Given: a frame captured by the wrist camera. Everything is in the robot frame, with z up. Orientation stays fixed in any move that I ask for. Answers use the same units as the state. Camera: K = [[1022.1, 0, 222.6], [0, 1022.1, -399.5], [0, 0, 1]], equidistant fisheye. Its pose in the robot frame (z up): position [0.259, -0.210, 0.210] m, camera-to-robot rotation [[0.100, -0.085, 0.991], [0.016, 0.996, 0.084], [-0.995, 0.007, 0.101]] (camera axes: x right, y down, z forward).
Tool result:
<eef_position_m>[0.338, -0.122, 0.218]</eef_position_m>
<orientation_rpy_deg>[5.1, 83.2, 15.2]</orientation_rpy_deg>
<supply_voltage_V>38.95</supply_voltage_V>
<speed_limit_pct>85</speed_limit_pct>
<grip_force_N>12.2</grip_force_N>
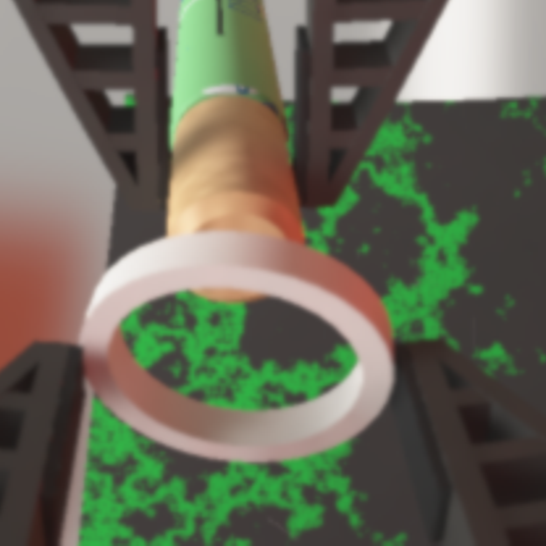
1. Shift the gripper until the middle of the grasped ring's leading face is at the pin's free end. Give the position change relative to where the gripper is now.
[0.013, 0.000, 0.002]
